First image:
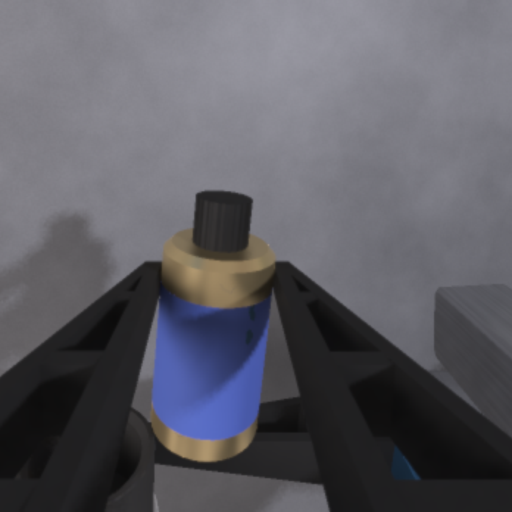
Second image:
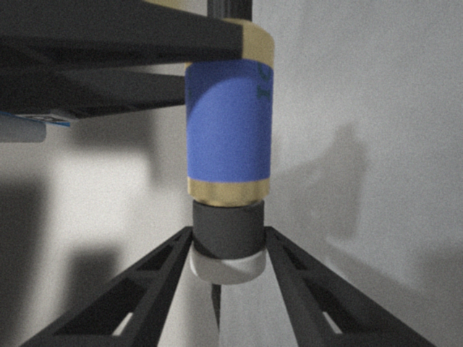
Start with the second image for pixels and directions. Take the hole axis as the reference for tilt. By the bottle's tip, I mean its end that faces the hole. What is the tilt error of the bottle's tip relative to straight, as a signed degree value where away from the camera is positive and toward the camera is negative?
+3°

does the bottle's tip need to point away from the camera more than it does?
no

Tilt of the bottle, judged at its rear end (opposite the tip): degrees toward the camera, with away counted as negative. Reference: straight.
3°

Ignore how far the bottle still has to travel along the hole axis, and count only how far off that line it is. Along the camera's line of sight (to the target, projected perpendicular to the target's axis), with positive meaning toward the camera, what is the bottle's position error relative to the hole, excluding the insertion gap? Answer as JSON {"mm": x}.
{"mm": 32.0}

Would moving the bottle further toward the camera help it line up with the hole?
No

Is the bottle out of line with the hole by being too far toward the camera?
Yes
